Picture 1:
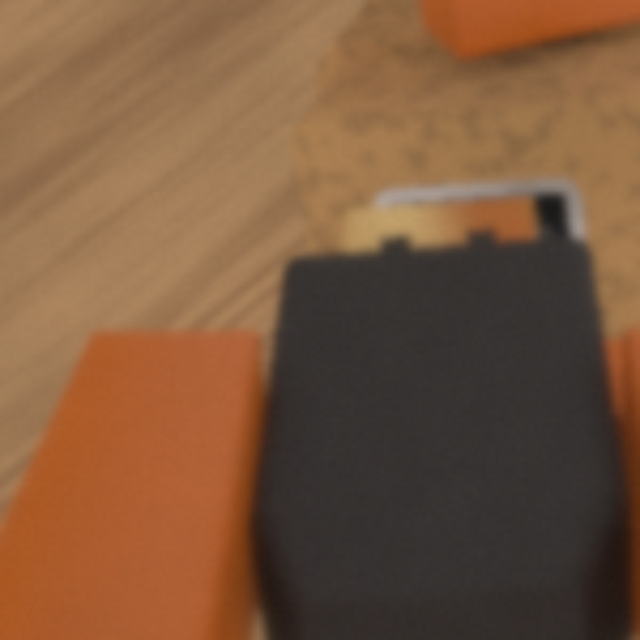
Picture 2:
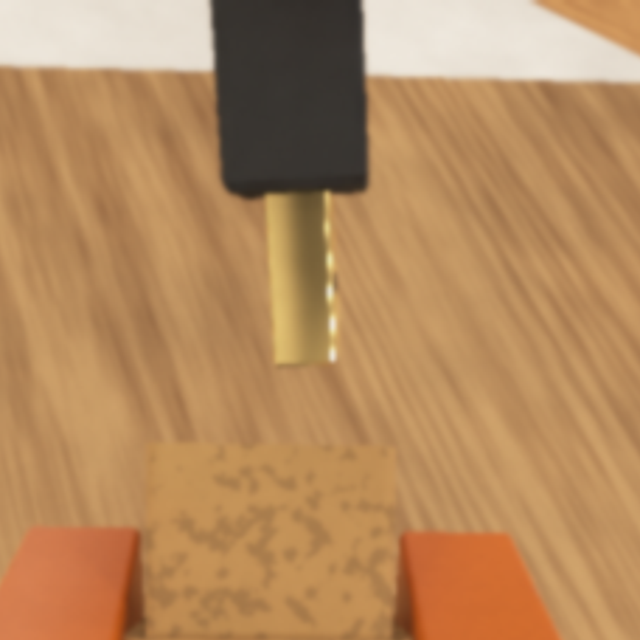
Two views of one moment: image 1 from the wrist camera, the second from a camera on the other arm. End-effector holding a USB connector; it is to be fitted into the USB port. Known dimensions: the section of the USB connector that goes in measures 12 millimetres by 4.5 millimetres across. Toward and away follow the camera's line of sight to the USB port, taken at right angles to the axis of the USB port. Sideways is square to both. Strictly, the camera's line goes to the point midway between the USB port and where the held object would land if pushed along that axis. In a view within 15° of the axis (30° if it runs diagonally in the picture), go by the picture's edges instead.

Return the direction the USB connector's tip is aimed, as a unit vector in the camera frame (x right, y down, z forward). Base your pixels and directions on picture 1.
[-0.01, -0.56, 0.83]
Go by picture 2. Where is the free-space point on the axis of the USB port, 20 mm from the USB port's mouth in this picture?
[274, 181]
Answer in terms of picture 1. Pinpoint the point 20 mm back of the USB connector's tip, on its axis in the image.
[442, 384]
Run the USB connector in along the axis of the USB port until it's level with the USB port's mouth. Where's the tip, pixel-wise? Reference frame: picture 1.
[462, 193]
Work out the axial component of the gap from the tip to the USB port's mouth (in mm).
7
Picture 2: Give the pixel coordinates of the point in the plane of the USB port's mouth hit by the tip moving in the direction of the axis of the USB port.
[307, 453]
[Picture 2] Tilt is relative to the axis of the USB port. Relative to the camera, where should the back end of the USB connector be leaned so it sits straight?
Away from the camera
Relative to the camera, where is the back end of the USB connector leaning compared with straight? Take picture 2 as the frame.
Toward the camera
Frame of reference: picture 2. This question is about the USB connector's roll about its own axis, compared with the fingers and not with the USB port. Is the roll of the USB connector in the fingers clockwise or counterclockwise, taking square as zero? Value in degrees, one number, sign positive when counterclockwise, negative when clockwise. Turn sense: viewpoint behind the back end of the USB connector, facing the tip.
4
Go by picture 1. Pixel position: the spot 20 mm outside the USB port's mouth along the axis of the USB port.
[419, 358]
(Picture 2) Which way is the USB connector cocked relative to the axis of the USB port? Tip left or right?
right
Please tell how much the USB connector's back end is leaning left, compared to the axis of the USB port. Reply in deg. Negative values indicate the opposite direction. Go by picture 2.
4
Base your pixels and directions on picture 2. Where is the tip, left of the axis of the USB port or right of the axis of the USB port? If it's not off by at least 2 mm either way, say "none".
right
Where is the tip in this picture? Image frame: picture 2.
[309, 359]
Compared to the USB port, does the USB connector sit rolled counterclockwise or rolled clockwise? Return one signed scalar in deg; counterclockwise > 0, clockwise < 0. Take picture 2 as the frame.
-4
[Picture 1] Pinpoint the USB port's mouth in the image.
[480, 231]
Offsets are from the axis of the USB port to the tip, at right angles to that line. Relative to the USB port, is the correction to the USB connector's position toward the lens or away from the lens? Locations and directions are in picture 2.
Toward the lens
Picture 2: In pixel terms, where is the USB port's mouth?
[271, 452]
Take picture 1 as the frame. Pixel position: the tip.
[441, 233]
